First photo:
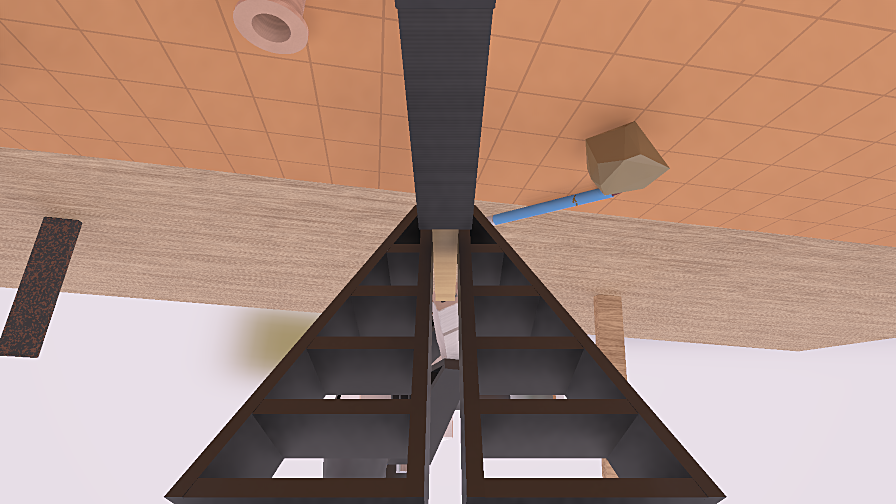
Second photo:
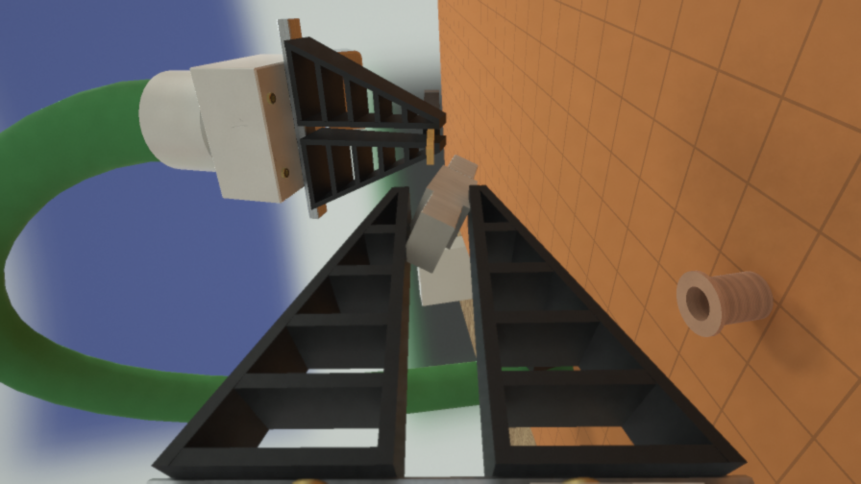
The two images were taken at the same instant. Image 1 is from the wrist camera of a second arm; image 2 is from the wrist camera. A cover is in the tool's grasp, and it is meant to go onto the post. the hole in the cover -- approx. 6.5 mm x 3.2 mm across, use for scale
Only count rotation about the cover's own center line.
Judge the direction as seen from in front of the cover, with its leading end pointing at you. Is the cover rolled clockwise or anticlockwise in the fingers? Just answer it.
anticlockwise
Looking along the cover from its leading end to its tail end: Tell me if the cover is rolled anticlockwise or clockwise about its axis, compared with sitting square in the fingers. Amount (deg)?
anticlockwise, 25°
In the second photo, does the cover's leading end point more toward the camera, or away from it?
away
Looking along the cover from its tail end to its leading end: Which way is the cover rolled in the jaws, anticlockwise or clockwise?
clockwise
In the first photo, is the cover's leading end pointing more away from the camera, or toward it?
toward
